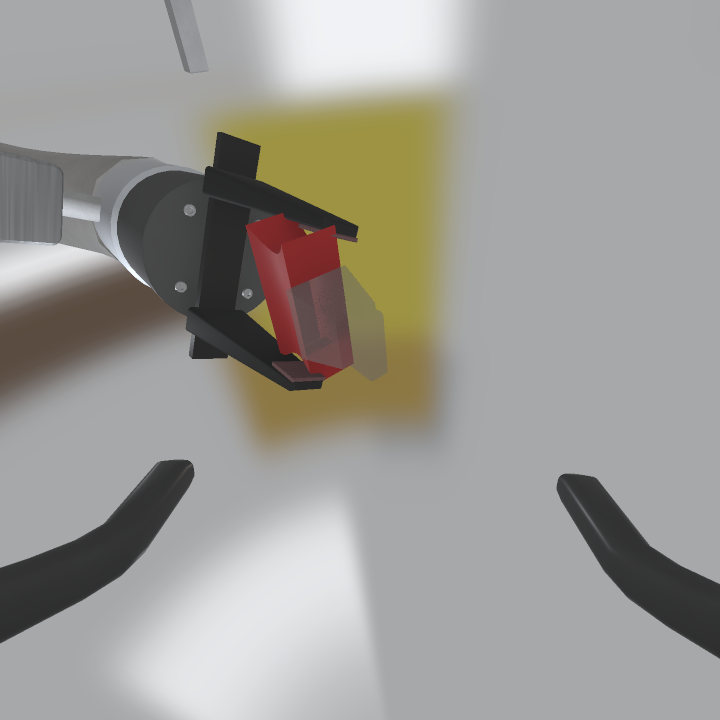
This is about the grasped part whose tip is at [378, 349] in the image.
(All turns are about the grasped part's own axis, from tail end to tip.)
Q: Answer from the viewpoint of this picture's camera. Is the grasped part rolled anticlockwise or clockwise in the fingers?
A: anticlockwise

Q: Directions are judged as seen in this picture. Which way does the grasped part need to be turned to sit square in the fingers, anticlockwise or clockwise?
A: clockwise
